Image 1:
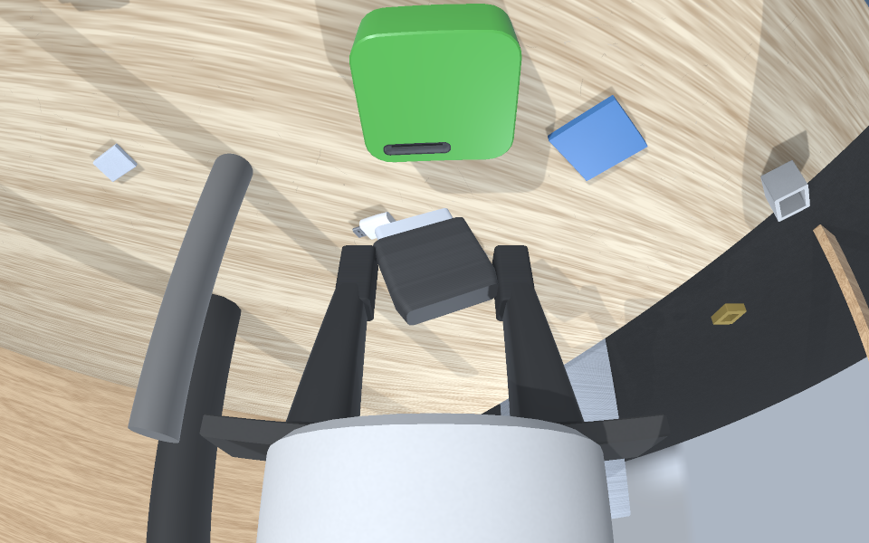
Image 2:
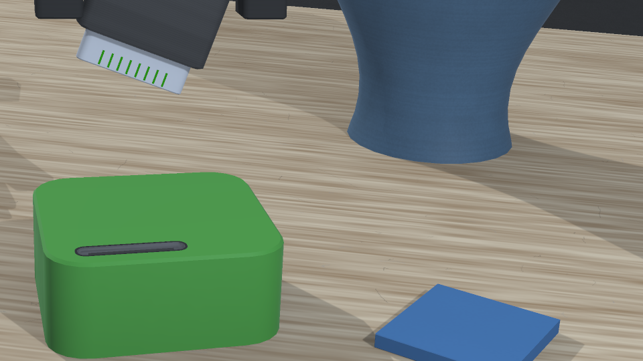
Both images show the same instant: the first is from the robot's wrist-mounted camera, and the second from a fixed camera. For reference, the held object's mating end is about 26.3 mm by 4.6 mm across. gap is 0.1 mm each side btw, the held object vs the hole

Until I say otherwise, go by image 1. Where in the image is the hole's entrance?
(416, 148)

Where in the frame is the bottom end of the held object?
(412, 221)

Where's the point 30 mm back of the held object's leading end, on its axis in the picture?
(445, 287)

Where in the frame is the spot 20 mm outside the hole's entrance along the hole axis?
(415, 182)

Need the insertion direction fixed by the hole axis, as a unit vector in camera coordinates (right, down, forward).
[0.00, -0.83, 0.56]

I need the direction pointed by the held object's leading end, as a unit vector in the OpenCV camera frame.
[-0.36, -0.72, 0.60]

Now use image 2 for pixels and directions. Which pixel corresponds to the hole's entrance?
(131, 248)

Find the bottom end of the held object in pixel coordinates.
(128, 75)

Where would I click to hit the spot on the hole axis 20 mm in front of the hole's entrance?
(132, 172)

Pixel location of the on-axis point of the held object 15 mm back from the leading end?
(150, 16)

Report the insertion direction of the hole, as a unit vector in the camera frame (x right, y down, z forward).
[-0.06, 0.94, 0.35]

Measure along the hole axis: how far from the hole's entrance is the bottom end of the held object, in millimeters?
42.9 mm

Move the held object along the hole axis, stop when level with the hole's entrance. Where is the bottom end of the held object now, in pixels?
(127, 241)

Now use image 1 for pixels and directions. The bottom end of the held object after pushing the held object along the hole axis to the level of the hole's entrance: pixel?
(415, 140)

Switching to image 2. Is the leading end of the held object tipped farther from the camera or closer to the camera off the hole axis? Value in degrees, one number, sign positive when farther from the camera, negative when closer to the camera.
-8

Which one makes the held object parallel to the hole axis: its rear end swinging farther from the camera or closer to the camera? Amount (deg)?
closer, 8°

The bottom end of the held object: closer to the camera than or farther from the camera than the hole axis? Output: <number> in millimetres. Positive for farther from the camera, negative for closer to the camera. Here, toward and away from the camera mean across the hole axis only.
+4.4

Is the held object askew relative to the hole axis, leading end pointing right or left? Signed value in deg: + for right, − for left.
-20

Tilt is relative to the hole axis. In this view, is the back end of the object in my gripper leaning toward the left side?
No

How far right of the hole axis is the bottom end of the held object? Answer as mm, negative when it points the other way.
-1.0

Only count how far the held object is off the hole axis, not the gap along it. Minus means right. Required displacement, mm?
-1.0 mm
